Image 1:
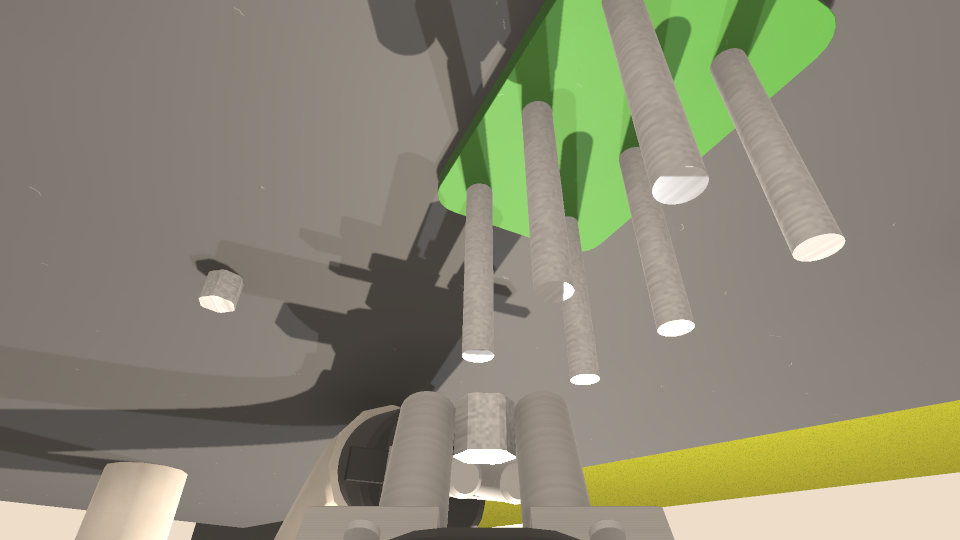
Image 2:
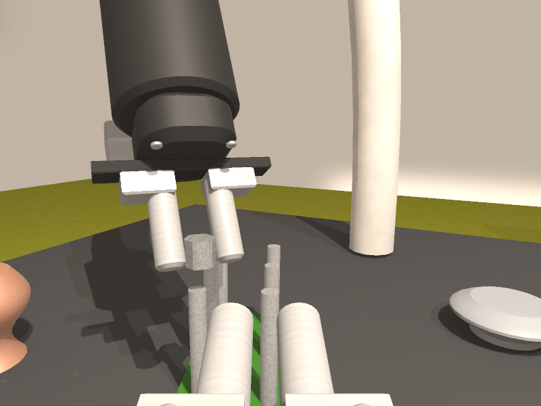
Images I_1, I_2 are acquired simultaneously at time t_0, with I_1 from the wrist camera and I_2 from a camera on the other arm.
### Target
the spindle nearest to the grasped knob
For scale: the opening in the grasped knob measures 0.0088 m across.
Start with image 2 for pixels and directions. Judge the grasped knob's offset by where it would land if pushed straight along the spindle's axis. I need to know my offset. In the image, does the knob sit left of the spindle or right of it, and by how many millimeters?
Right of it, 1.9 mm
